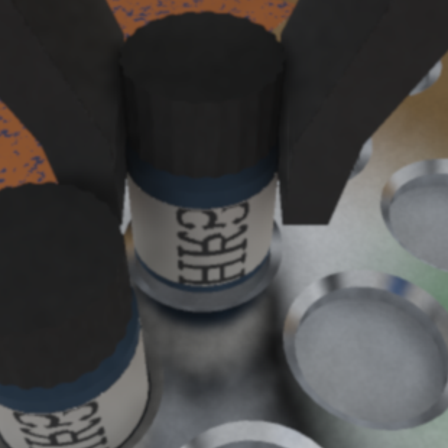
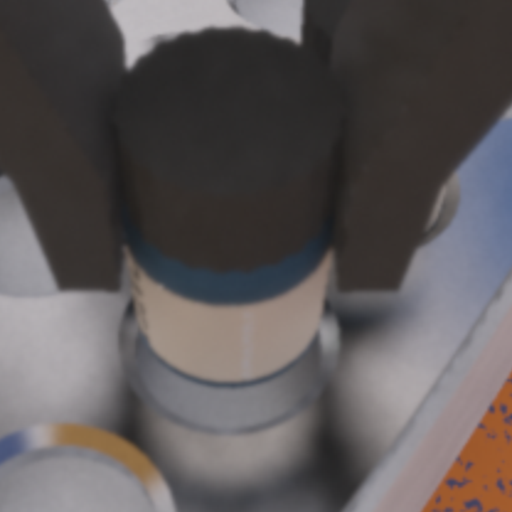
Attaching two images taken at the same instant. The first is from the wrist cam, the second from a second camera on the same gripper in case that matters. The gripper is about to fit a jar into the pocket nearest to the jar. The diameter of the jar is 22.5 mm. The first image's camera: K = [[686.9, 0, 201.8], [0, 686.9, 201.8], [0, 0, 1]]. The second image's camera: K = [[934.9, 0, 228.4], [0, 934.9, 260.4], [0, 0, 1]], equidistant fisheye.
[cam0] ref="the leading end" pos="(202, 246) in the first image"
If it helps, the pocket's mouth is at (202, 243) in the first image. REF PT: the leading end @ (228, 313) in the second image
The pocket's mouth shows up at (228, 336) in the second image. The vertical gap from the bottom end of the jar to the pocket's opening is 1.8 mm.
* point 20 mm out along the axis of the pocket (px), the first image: (202, 159)
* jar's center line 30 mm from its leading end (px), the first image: (202, 100)
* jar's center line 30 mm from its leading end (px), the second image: (228, 155)
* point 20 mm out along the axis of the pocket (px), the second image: (228, 235)
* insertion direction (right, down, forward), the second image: [0.00, 0.60, 0.80]
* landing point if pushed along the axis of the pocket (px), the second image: (228, 321)
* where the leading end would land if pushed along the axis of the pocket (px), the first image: (202, 253)

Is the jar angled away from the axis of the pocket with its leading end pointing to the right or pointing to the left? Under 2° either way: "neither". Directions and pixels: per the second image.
neither

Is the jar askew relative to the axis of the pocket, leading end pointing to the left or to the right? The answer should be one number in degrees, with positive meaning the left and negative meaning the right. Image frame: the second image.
0

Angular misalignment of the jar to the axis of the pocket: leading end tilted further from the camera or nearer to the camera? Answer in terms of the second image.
further

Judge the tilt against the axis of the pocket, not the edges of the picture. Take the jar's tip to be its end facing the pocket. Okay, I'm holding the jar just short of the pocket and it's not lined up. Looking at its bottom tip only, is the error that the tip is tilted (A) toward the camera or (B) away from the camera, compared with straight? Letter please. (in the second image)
B

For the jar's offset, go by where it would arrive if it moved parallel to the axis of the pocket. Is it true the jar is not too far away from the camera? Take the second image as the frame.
No

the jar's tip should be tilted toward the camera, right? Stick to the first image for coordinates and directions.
no

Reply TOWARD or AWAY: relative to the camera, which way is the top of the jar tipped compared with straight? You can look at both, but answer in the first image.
AWAY
